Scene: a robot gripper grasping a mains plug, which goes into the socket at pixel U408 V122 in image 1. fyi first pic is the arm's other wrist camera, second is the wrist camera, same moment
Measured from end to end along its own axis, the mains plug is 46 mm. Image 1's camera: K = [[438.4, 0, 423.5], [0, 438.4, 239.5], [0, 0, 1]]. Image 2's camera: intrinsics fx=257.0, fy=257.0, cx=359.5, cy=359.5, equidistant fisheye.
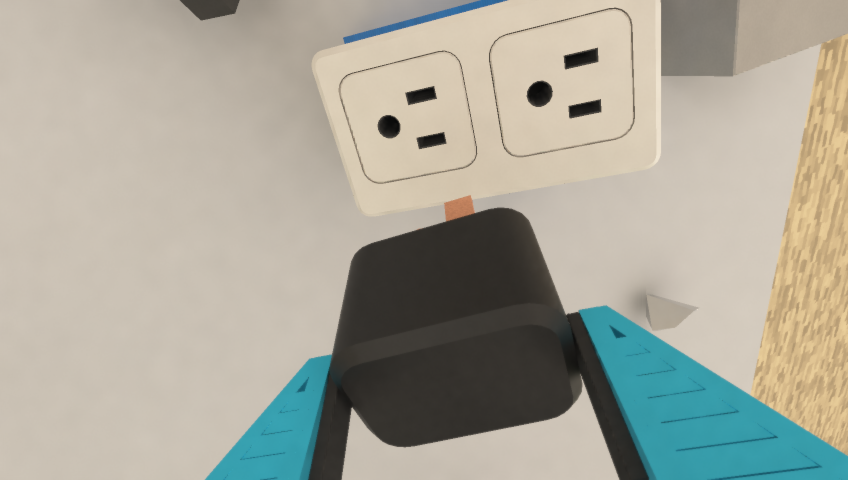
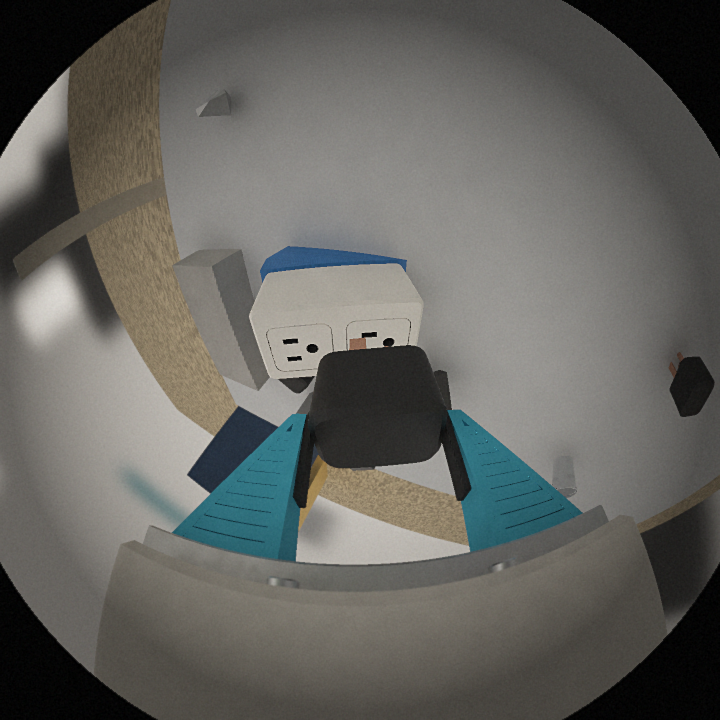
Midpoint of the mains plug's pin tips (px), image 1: (445, 228)
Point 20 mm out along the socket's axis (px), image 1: (395, 141)
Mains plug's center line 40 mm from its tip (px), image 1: (457, 362)
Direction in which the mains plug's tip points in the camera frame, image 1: [-0.01, -0.57, 0.82]
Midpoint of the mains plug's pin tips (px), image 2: (371, 351)
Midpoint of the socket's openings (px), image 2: (378, 343)
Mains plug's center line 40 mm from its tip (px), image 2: (378, 428)
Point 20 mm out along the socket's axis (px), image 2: (384, 369)
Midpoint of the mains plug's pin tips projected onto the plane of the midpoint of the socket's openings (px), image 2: (363, 312)
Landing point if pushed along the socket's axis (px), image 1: (453, 185)
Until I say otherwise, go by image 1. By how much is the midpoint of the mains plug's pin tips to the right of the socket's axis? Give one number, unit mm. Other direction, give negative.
18
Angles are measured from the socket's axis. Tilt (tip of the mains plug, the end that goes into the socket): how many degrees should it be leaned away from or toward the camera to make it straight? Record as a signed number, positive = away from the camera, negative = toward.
4°
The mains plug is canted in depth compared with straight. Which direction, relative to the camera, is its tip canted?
Toward the camera
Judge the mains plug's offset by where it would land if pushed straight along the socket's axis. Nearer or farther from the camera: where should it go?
nearer
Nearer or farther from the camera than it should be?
farther
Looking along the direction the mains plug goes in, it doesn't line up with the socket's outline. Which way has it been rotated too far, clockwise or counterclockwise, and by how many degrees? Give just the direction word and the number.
counterclockwise 5
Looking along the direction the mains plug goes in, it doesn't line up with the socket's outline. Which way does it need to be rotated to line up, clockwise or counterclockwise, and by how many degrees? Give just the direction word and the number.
clockwise 5
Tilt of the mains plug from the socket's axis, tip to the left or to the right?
Left
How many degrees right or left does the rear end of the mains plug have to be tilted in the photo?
10° left.
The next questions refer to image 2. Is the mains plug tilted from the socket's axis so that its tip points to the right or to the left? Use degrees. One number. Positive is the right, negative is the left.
4
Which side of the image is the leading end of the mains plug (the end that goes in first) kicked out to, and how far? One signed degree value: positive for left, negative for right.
-4°
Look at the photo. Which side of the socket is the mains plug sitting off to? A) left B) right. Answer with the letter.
A
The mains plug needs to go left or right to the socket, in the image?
Right
